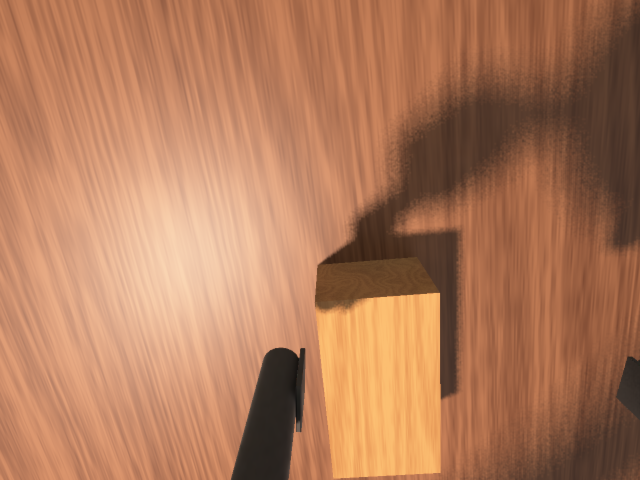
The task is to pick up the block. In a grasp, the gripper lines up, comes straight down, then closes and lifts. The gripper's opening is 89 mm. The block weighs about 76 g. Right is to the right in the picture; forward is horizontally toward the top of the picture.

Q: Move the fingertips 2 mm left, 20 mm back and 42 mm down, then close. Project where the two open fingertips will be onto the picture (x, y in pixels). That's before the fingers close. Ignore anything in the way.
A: (305, 348) and (528, 353)

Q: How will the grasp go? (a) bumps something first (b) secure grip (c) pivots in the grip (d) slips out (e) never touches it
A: b

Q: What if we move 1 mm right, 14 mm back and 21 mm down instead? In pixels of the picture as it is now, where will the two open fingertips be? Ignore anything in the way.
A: (313, 366) and (571, 373)

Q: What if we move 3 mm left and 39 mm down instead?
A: (302, 306) and (538, 312)

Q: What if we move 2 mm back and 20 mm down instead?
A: (308, 339) and (577, 346)
